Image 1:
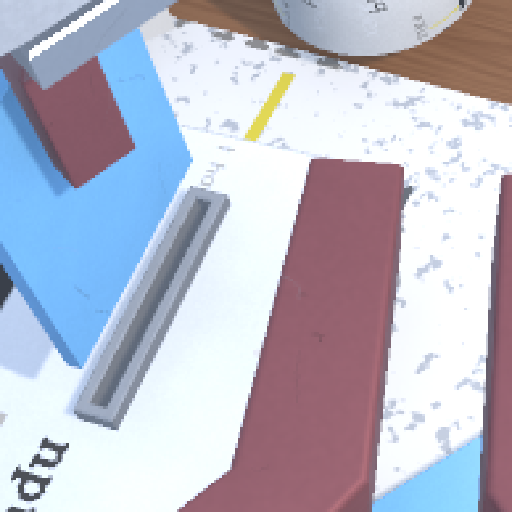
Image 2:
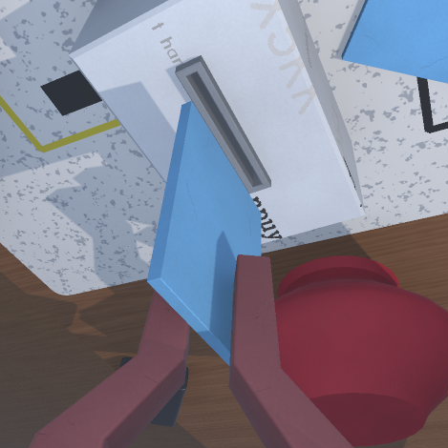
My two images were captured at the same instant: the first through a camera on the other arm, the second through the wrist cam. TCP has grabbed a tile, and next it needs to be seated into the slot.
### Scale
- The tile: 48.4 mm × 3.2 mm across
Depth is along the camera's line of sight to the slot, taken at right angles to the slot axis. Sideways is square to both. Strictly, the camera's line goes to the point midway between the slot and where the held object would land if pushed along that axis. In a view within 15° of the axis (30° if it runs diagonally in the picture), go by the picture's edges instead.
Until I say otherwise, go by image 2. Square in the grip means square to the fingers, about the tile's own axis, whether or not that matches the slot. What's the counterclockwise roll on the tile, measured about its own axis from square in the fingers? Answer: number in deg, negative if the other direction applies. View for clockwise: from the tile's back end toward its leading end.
30
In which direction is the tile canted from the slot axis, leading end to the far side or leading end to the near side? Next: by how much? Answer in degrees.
0°
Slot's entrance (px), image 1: (153, 296)
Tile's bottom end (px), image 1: (133, 258)
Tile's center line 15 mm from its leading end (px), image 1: (110, 214)
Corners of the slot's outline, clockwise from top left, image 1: (195, 196), (211, 200), (106, 406), (89, 401)
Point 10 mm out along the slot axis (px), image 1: (139, 269)
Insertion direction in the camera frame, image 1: [0.13, 0.60, 0.79]
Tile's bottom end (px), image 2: (225, 163)
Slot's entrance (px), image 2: (227, 136)
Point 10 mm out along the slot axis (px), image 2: (225, 155)
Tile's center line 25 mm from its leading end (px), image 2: (220, 221)
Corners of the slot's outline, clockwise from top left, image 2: (185, 77), (196, 72), (262, 184), (252, 188)
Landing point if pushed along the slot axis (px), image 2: (227, 136)
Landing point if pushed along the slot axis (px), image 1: (152, 296)
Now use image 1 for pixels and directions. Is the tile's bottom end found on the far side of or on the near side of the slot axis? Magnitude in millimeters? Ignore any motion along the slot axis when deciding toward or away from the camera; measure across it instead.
0.1 mm to the near side
